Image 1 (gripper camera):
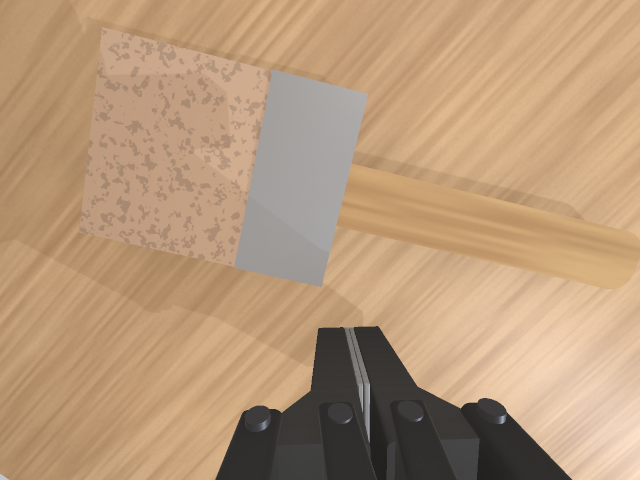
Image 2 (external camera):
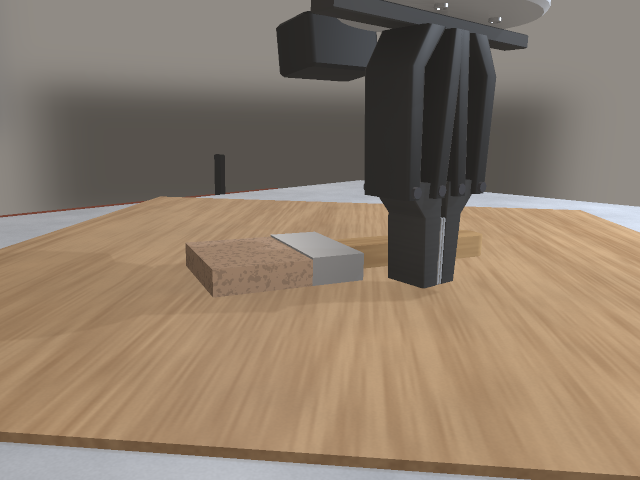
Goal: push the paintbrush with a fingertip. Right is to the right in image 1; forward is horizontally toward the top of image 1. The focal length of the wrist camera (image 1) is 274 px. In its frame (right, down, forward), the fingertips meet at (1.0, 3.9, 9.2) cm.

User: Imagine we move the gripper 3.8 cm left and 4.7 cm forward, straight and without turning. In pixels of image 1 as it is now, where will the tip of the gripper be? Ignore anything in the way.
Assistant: (229, 215)

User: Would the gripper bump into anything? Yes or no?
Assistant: Yes
